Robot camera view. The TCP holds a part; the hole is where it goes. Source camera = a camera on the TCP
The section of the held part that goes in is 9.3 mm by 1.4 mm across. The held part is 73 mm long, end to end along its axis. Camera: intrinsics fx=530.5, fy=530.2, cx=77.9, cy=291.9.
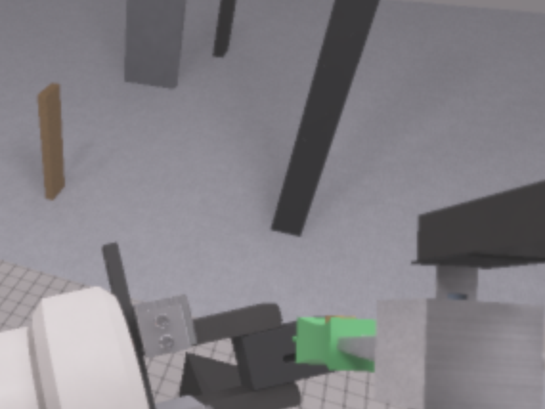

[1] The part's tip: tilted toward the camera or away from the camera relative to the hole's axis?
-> Toward
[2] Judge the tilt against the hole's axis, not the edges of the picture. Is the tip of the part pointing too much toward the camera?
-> Yes
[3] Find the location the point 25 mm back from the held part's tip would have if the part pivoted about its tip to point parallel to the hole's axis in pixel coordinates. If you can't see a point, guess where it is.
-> [341, 344]
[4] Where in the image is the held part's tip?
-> [303, 339]
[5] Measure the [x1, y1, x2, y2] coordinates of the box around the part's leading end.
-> [292, 337, 315, 341]
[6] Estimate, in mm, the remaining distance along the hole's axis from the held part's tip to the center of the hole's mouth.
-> 28.5 mm
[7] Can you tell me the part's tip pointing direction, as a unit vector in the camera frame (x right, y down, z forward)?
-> [-0.03, 0.04, 1.00]
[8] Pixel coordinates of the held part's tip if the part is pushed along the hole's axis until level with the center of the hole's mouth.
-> [272, 335]
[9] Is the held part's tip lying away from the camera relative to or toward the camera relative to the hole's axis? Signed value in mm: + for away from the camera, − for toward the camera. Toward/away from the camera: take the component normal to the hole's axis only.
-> -10.5
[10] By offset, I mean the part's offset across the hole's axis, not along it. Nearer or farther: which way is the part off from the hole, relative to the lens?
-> Nearer
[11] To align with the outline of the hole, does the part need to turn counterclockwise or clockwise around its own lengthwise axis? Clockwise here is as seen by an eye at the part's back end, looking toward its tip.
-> Counterclockwise
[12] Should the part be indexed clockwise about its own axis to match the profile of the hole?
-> No
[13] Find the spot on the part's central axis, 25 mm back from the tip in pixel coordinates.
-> [345, 343]
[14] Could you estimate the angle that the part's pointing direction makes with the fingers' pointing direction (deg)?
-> 0.0
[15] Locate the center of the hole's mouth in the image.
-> [297, 356]
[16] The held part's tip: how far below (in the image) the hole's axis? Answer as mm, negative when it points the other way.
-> -6.3
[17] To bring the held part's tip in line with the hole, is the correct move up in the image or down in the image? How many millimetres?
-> 6.3 mm down
